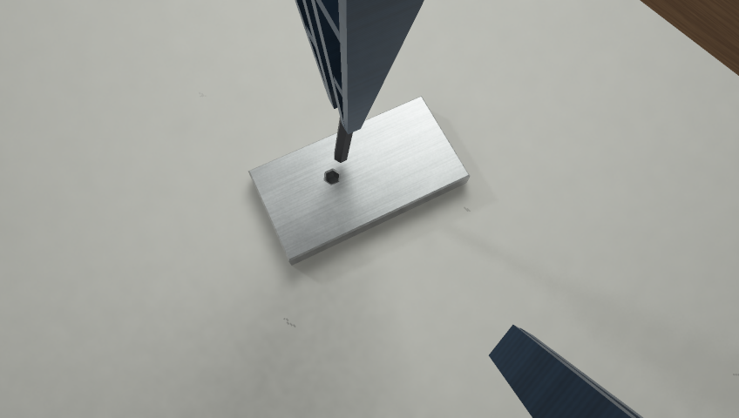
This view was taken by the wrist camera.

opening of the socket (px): (332,176)
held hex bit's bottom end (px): (340,156)
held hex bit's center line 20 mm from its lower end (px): (344,133)
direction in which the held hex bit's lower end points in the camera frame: [-0.13, 0.31, 0.94]
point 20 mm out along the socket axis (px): (328,155)
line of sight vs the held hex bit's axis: 24°
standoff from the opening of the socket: 5.4 mm
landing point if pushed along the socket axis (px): (341,162)

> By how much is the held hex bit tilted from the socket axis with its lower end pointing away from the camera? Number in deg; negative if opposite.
+2

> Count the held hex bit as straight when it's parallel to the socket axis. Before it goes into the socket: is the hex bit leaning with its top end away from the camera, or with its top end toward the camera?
toward

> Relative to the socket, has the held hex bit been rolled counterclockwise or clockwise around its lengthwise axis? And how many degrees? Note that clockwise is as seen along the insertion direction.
counterclockwise, 5°

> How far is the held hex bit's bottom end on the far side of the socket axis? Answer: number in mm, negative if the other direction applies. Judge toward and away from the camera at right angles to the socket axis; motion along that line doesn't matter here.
+5.6

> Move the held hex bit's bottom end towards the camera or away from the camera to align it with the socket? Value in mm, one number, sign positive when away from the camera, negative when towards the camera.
-5.6

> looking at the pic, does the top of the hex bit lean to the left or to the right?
right

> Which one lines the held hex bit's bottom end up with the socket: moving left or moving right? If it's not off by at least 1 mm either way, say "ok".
left

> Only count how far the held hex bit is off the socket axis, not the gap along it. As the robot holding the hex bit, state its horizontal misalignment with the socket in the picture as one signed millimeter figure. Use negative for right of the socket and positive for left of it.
-4.3 mm
